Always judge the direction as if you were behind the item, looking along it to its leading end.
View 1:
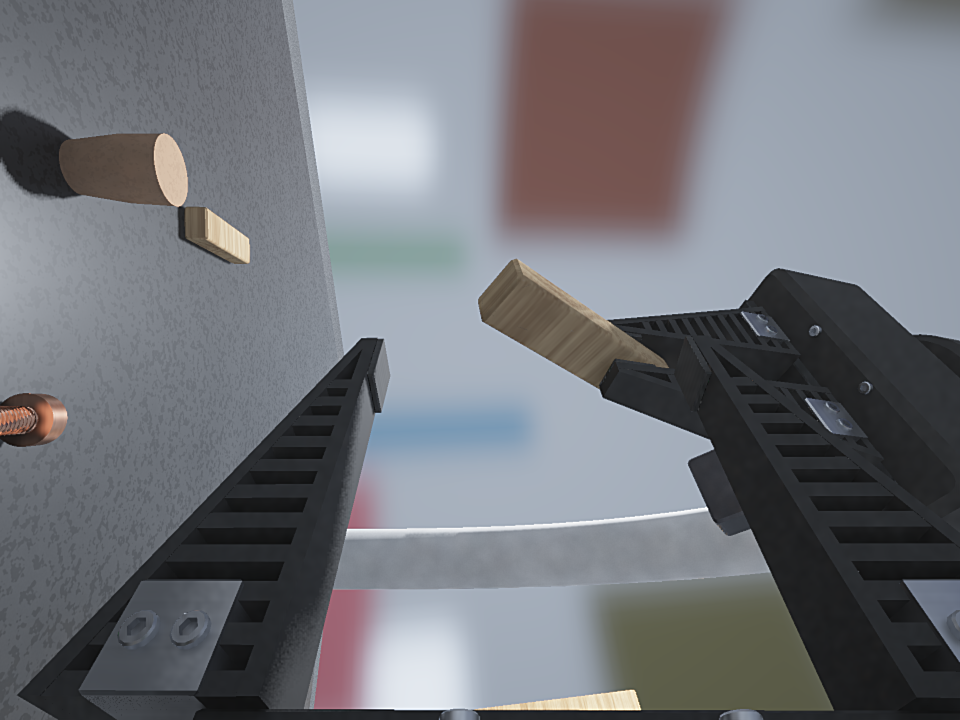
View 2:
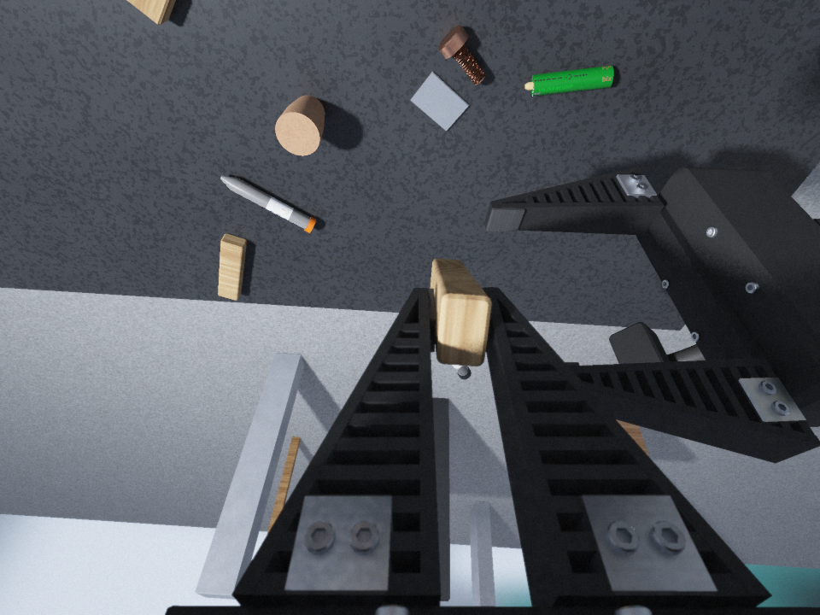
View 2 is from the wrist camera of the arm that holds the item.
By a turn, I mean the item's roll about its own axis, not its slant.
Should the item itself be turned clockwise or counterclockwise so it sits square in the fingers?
counterclockwise

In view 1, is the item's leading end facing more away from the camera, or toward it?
toward

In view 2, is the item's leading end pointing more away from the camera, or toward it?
away
